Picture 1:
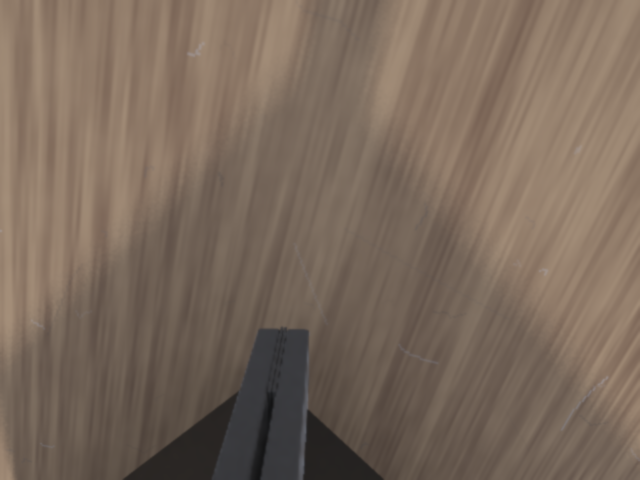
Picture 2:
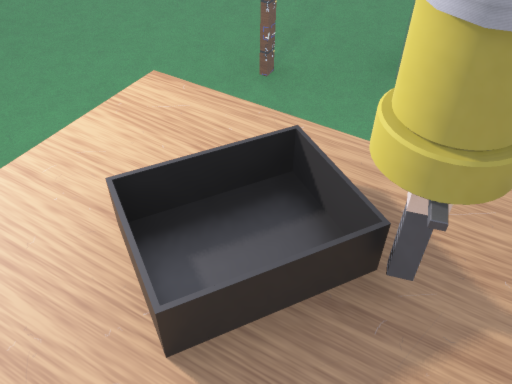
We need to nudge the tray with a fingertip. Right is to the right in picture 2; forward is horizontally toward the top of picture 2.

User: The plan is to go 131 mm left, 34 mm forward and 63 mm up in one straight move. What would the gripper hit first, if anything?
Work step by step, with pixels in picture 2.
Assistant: Path of the gripper's tip: (399, 271) to (214, 171)
Height above the table: 13 mm to 76 mm
After 7 mm, a finger hits the tray at (386, 233).
Answer: The tray
